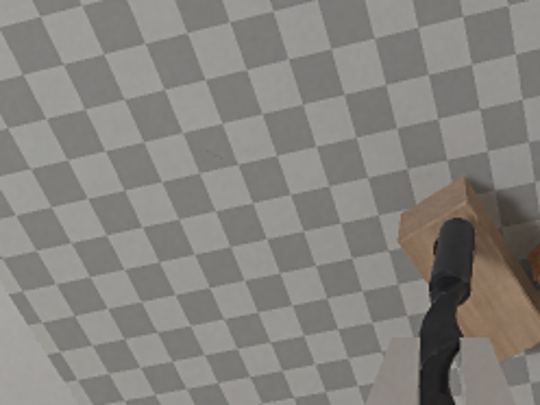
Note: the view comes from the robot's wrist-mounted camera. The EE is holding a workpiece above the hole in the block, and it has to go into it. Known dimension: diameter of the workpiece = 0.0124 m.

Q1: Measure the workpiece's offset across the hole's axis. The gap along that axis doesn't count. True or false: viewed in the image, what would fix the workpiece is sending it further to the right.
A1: False
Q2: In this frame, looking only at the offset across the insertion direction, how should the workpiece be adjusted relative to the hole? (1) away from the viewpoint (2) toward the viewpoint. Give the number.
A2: 1
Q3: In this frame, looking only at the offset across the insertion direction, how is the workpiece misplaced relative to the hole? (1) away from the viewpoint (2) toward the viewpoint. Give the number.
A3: 2
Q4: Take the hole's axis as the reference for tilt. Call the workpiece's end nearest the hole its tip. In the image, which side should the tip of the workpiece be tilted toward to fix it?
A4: Left
